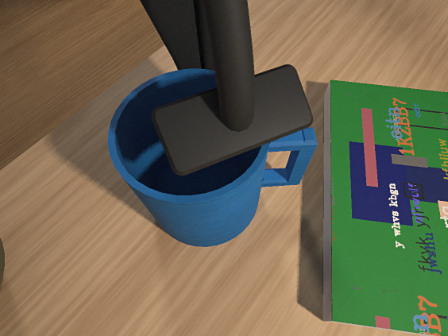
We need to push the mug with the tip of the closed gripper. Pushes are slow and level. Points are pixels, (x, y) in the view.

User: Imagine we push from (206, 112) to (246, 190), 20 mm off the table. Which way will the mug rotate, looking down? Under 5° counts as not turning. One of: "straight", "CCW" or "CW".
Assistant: CW
